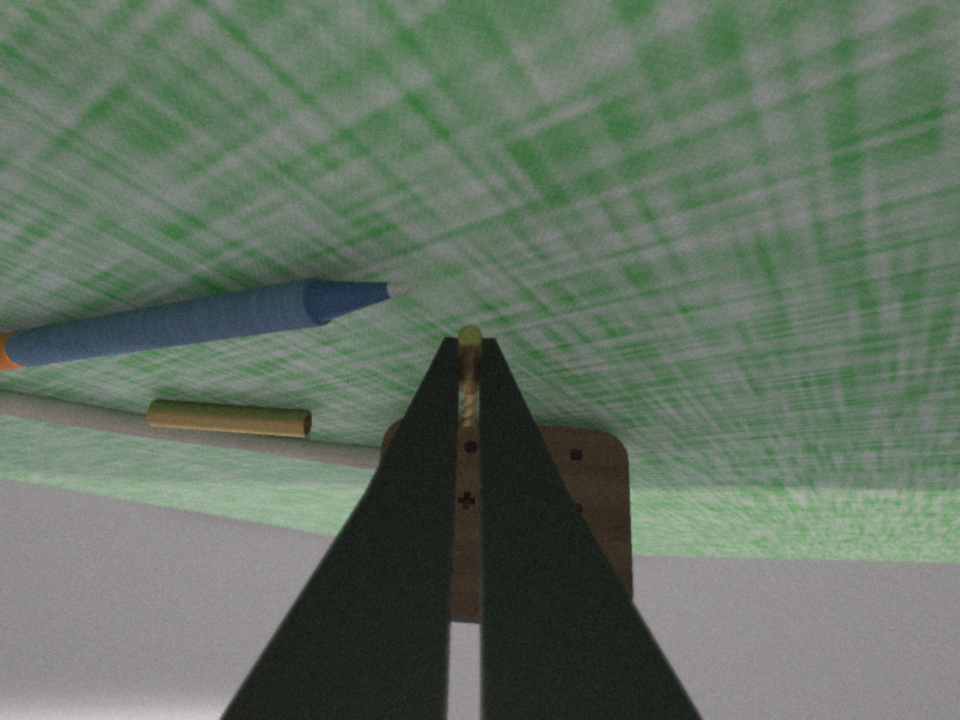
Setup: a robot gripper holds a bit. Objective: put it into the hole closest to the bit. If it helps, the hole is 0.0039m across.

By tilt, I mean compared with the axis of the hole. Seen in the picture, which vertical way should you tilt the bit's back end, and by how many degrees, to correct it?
Up, 3°

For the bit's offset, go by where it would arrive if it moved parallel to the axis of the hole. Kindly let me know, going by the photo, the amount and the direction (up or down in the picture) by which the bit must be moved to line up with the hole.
Up, 3.5 mm

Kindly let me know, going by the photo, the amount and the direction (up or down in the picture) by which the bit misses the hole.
Down, 3.5 mm
